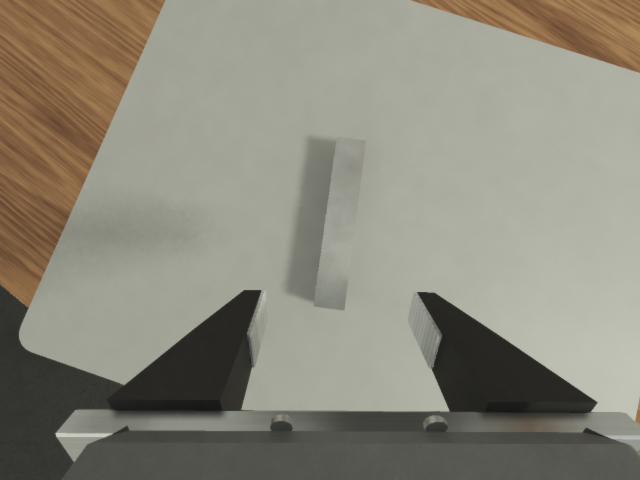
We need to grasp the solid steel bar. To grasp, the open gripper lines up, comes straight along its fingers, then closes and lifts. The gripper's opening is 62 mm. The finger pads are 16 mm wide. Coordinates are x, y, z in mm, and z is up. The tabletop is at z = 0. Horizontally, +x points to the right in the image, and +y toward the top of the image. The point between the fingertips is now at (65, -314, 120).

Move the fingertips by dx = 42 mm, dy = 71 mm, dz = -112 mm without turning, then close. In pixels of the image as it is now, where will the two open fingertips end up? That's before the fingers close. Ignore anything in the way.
(339, 204) and (408, 205)

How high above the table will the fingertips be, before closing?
8 mm

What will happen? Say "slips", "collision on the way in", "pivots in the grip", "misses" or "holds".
collision on the way in

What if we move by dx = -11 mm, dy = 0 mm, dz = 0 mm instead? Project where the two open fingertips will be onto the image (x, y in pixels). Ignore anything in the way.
(240, 304) and (384, 306)

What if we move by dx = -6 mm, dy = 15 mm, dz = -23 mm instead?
(263, 269) and (380, 270)
